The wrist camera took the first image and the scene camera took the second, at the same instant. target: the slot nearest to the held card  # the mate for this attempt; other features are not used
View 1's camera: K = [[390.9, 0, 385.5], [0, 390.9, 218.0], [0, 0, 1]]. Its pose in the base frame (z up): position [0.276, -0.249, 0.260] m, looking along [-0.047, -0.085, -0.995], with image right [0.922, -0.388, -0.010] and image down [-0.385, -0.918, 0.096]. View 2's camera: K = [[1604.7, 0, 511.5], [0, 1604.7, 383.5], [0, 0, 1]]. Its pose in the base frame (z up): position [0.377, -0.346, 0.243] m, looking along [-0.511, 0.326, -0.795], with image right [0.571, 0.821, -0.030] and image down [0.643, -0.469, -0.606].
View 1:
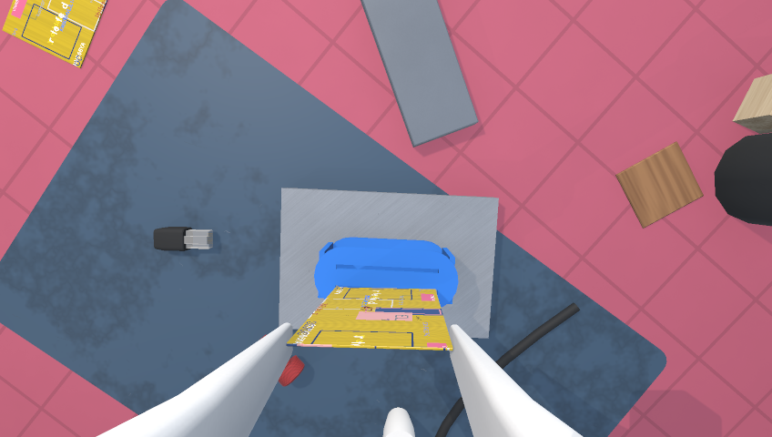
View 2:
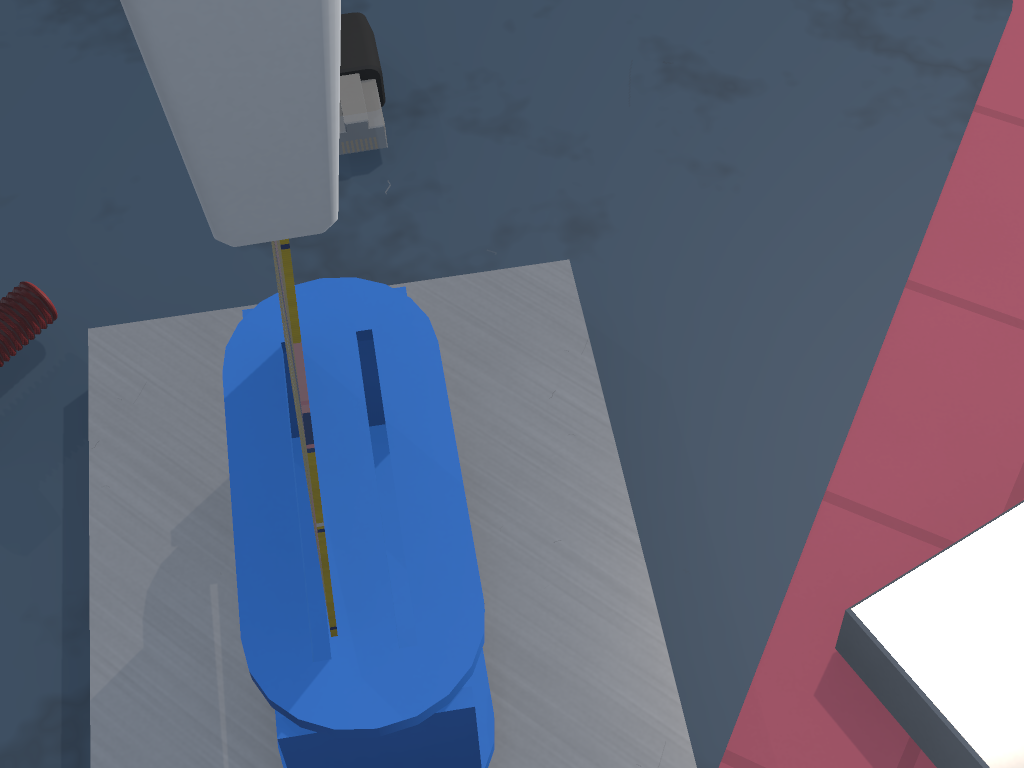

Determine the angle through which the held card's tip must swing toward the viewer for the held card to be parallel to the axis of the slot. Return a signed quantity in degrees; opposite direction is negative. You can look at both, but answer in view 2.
-3
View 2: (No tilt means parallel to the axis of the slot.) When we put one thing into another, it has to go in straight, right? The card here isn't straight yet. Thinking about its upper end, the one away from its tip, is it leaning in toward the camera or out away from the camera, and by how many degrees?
Out away from the camera, 3 degrees.
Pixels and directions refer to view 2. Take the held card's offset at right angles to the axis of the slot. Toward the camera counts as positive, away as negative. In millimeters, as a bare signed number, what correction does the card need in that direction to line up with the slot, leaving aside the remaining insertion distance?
0.6
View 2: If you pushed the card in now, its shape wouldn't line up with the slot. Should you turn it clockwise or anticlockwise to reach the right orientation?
Turn it clockwise.
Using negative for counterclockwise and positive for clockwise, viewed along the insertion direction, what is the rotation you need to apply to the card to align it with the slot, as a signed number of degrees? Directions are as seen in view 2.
+2°
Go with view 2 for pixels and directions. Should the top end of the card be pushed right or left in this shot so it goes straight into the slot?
Left.
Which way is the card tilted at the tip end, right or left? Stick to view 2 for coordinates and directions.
Left
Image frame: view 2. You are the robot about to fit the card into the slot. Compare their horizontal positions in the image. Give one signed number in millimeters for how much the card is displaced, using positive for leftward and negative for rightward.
-1.1 mm
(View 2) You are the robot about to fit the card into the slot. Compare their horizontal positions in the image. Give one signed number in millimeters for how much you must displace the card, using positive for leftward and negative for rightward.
+1.1 mm
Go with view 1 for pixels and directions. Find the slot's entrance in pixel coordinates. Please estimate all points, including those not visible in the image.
(386, 289)
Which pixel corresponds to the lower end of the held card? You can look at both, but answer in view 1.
(385, 288)
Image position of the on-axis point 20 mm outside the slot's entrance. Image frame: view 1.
(386, 301)
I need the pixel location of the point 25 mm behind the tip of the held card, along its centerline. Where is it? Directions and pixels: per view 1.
(381, 300)
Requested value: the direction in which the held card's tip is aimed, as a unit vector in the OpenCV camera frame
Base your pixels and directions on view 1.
[0.06, -0.04, 1.00]
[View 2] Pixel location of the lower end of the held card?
(309, 478)
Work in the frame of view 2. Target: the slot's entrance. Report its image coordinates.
(304, 489)
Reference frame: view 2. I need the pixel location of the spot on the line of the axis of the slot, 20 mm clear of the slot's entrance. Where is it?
(284, 406)
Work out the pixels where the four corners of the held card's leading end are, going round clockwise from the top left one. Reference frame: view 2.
(285, 348), (291, 347), (336, 628), (329, 629)
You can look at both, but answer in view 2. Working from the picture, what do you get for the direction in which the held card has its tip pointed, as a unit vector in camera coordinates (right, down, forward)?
[-0.02, 0.65, 0.76]
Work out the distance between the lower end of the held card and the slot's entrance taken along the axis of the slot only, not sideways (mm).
1.5
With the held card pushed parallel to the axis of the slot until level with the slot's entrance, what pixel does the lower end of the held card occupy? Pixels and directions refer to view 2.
(310, 484)
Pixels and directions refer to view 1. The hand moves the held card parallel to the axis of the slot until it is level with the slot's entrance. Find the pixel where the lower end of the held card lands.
(385, 288)
